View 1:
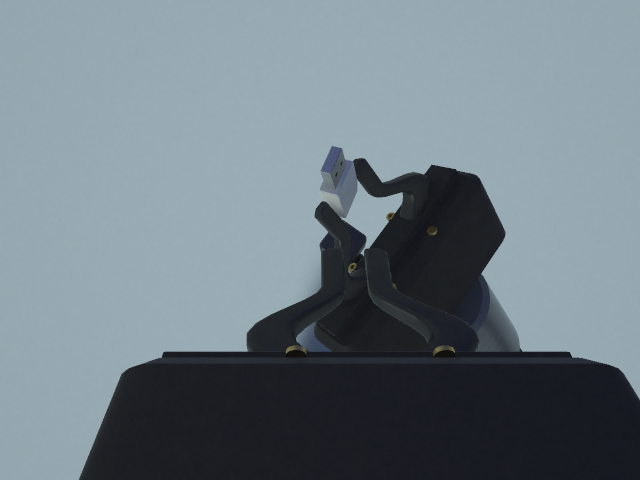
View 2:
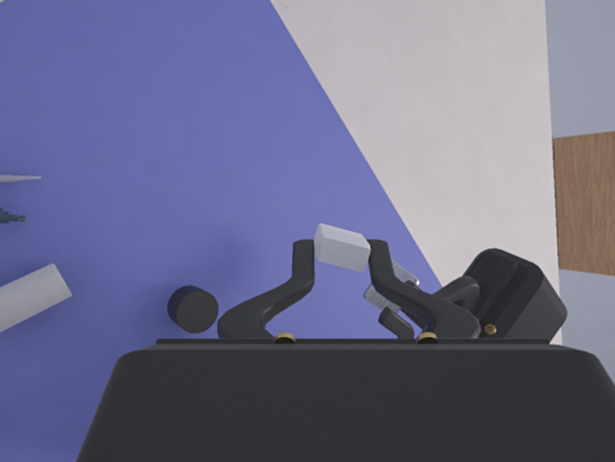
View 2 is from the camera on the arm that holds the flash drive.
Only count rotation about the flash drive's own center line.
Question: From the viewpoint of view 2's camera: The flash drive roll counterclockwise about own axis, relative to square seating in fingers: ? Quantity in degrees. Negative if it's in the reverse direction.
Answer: -15
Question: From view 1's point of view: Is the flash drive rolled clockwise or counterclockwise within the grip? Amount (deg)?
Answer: 15° counterclockwise
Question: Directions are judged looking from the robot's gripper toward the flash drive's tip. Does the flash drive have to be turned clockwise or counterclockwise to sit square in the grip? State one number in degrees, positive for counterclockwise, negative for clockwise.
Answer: 15
